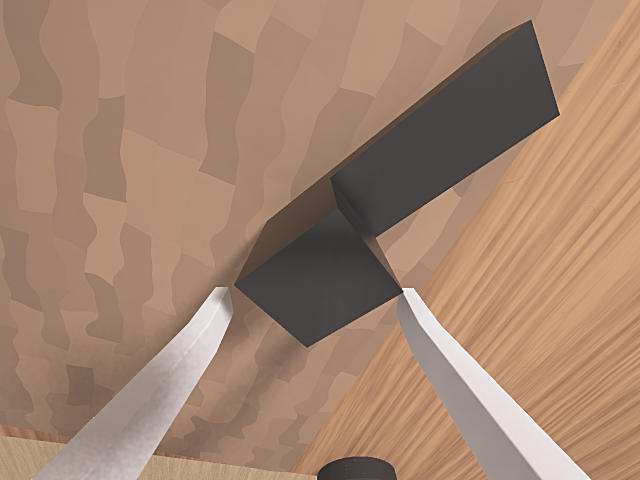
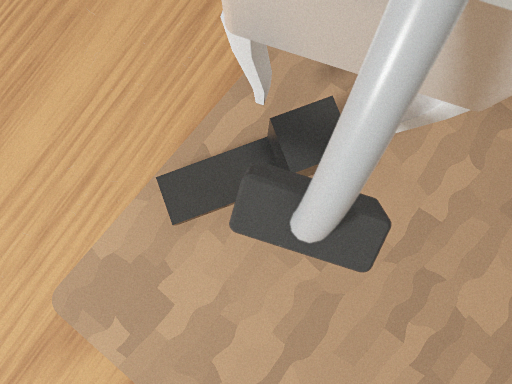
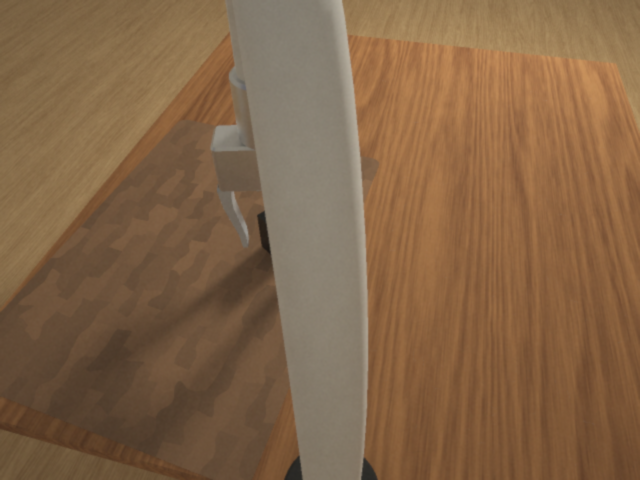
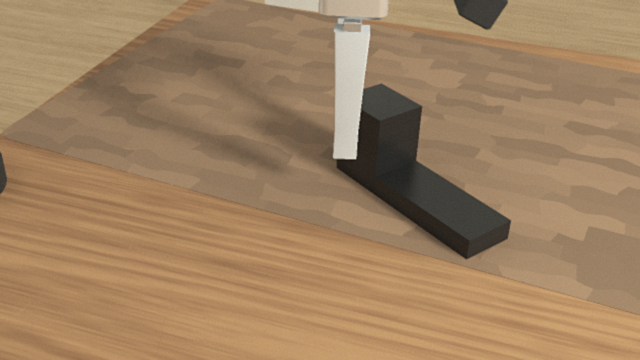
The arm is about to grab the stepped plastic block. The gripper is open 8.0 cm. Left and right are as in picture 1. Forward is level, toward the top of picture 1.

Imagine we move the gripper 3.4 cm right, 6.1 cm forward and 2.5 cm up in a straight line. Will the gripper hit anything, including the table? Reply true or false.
true
